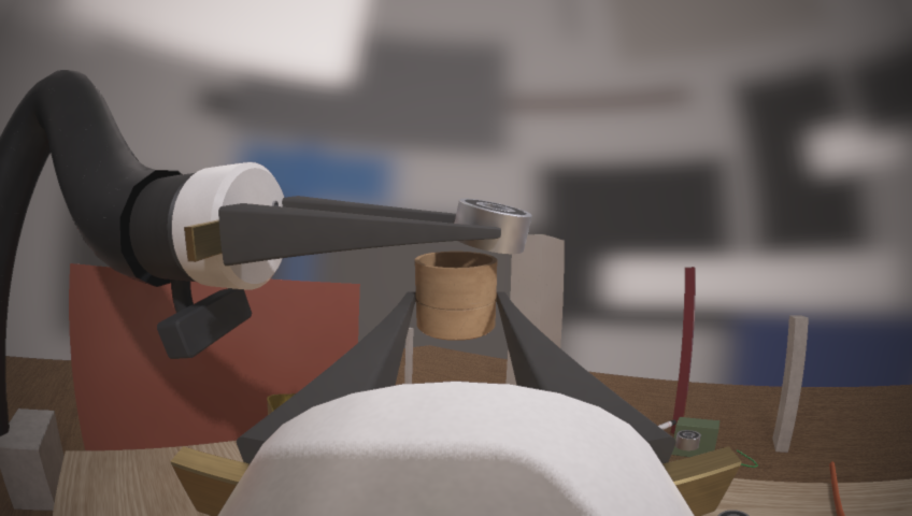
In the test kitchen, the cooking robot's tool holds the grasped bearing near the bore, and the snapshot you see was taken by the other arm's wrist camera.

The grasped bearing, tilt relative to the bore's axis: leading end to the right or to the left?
Left
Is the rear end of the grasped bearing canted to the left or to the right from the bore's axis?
Right
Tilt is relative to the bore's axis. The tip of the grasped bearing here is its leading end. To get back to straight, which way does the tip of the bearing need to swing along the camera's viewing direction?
Toward the camera
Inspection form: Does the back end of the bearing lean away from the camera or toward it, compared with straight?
The back end leans 3° toward the camera.
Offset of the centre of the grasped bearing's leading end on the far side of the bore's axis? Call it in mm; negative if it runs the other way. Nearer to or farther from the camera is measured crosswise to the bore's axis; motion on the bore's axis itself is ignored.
-1.0
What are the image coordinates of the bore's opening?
(456, 259)
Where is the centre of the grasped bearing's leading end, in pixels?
(488, 242)
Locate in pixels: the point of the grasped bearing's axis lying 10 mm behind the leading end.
(492, 220)
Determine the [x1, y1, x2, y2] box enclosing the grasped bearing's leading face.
[452, 232, 523, 254]
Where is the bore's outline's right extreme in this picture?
(492, 259)
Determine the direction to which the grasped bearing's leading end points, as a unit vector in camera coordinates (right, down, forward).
[-0.19, 0.94, 0.27]
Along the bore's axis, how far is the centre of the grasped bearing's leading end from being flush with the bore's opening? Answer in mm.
8.0 mm
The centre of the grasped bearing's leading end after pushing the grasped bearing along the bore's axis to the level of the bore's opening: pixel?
(487, 259)
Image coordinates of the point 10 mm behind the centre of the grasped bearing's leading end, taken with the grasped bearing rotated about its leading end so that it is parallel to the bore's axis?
(488, 219)
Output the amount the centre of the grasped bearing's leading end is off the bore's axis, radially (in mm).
14.3 mm
